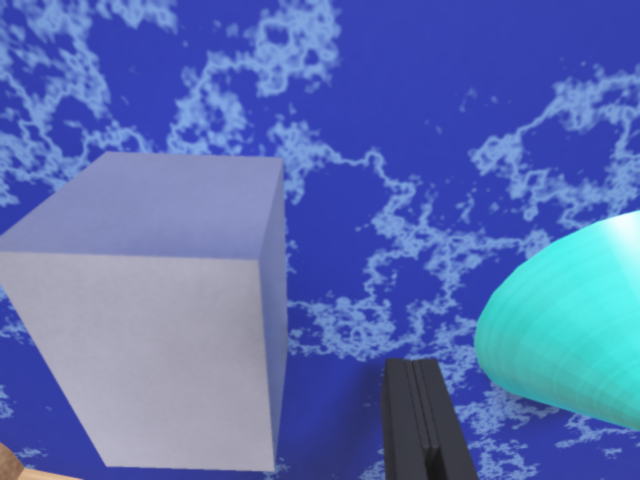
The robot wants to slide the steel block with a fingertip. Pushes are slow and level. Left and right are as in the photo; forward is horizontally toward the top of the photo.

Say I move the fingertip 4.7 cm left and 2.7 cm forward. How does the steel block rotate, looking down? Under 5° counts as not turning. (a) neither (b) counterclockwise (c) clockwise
a

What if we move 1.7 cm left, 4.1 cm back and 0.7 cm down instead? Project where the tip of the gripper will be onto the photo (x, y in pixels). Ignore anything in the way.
(341, 431)
